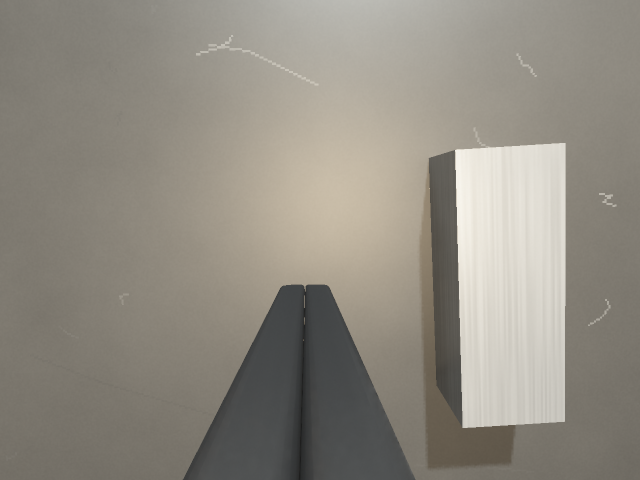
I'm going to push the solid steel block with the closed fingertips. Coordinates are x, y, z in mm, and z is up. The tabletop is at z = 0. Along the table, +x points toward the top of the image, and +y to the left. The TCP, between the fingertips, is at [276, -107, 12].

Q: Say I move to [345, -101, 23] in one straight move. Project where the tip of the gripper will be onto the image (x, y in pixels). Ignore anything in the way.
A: [277, 4]

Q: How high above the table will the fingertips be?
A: 23 mm

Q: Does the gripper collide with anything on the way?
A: No

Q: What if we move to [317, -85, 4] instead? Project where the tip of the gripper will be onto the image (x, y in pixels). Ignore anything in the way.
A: [227, 139]
